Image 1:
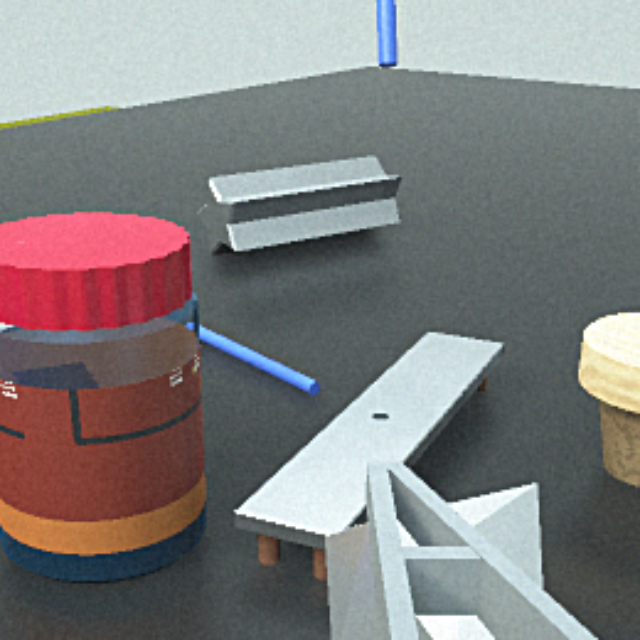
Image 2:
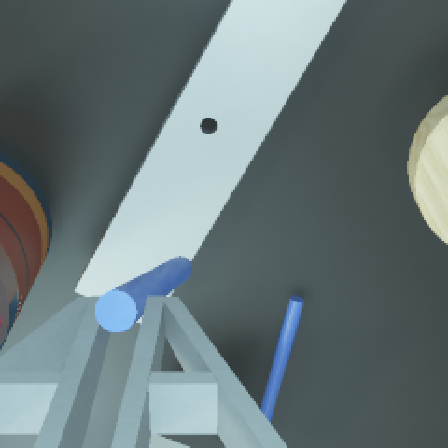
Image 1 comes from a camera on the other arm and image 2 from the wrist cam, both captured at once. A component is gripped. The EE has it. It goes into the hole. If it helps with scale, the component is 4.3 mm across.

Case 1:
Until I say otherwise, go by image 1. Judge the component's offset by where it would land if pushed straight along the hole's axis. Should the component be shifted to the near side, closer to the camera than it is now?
No

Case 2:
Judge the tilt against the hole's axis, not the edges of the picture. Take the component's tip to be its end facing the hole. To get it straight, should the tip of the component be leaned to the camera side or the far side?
Lean it 20° to the far side.

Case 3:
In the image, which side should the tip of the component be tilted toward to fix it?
Left

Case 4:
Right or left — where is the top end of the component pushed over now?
It is pushed over to the left.

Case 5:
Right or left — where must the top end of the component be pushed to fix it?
It must be pushed to the right.

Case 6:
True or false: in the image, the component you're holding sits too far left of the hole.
True
